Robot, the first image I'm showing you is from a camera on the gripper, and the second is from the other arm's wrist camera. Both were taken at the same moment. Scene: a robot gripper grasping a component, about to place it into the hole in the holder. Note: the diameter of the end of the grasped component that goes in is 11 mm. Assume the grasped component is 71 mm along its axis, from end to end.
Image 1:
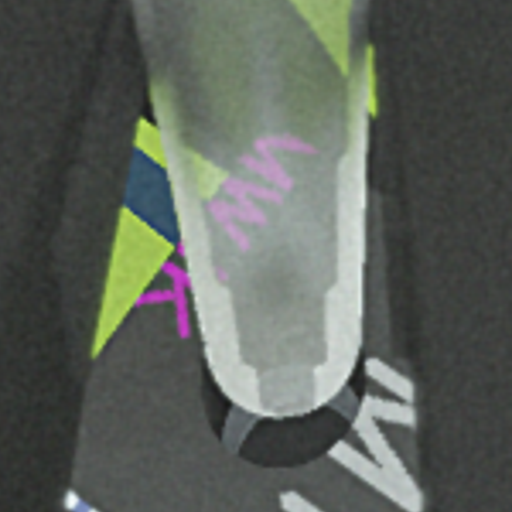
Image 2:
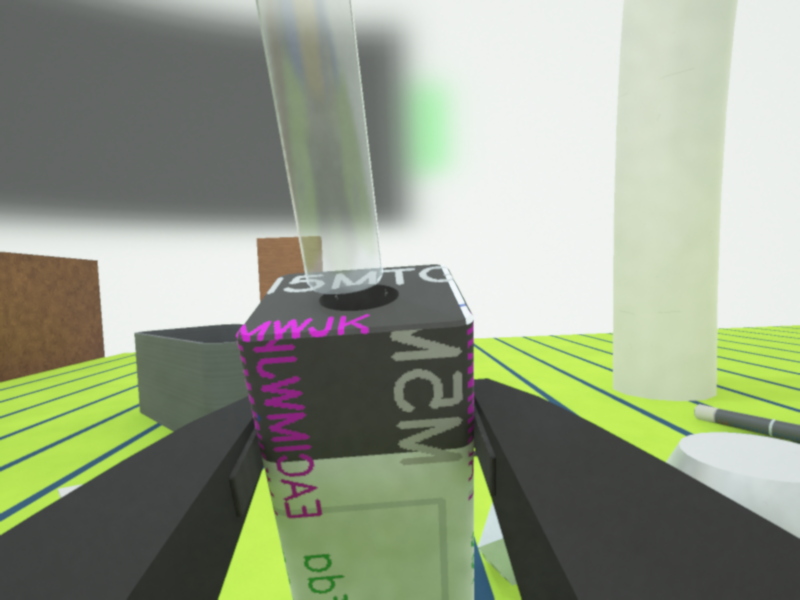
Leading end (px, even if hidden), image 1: [283, 339]
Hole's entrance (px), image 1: [283, 377]
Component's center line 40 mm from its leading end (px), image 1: [261, 91]
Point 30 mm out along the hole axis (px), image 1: [257, 235]
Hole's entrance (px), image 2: [359, 296]
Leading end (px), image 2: [346, 282]
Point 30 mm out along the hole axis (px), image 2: [336, 71]
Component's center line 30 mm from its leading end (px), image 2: [311, 47]
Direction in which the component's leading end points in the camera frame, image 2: [0.09, 0.93, 0.36]
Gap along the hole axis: 0.26 cm
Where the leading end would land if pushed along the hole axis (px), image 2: [348, 299]
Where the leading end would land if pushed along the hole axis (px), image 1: [285, 350]

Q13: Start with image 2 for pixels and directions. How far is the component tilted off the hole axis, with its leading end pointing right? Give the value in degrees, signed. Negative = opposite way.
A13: +2

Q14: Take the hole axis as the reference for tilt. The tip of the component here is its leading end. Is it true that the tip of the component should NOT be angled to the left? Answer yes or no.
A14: no

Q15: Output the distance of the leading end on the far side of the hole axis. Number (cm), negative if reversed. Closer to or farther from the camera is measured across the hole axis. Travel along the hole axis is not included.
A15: -0.08

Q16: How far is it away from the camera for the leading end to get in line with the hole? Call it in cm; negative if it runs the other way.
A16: +0.08

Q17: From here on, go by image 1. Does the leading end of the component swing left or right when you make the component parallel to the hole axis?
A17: Right

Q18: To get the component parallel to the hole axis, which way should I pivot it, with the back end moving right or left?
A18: Left

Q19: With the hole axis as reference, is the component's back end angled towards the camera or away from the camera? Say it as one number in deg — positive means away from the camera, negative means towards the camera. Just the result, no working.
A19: +1

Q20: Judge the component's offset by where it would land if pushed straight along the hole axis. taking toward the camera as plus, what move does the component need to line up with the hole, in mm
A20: +1.8 mm
